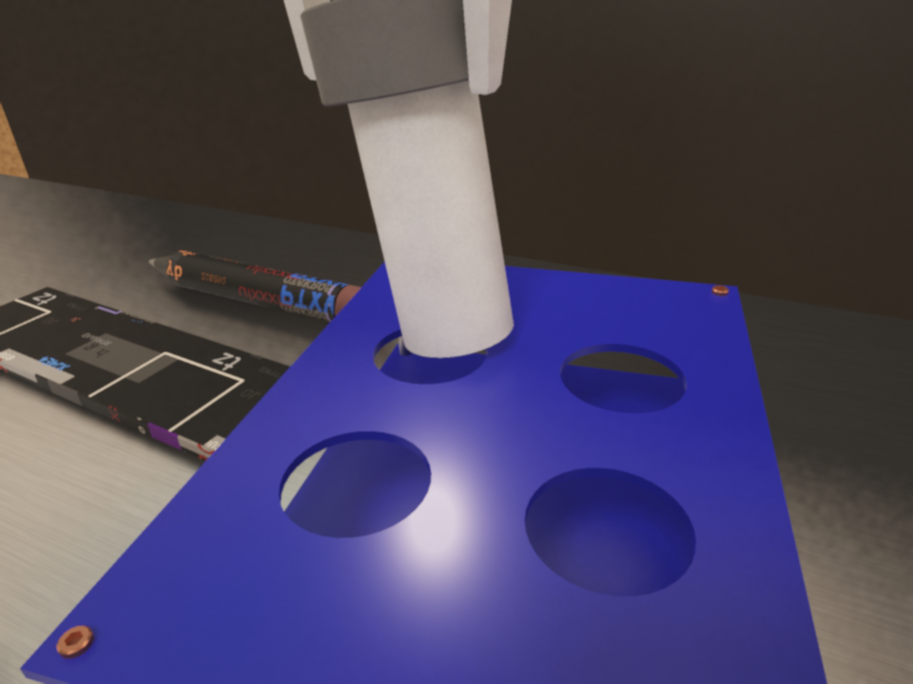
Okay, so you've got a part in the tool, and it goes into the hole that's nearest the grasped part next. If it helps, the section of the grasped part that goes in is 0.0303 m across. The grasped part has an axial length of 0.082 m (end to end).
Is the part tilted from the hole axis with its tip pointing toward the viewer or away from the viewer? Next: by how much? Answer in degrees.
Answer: Toward, 6°
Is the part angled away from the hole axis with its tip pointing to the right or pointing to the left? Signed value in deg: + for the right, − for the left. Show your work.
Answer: Tip at (458, 331)
50 mm back along its center line: (422, 145)
If it were straight, that would be at (453, 146)
The difference has a component of 31.0 px to the left
At about 4.22 px/mm, that's 31.0 / 4.22 = 7.3 mm
Its top leans asin(7.3 / 50) = 8° that way, so its tip points to the right
=> 8
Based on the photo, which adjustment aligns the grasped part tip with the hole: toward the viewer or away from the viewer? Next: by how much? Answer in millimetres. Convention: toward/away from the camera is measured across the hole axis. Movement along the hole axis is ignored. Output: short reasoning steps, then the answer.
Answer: Tip at (458, 331), hole at (430, 351)
Gap along the axis ≈ 2.9 mm
Pushed straight in, it lands at (458, 340)
Its miss has a component of 10.0 px away from the viewer
Scale that way ≈ 1.91 px/mm
Offset = 10.0 / 1.91 = 5.2 mm
=> Toward, 5.2 mm
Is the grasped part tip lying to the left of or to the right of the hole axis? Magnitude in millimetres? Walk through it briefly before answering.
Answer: Tip at (458, 331), hole at (430, 351)
Gap along the axis ≈ 2.9 mm
Pushed straight in, it lands at (458, 340)
Its miss has a component of 29.0 px to the right
Scale that way ≈ 3.67 px/mm
Offset = 29.0 / 3.67 = 7.9 mm
=> Right, 7.9 mm
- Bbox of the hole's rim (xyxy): [372, 323, 487, 384]
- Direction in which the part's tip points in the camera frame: [0.18, 0.89, 0.42]
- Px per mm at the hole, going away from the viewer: 2.0
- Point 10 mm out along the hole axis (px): (428, 319)
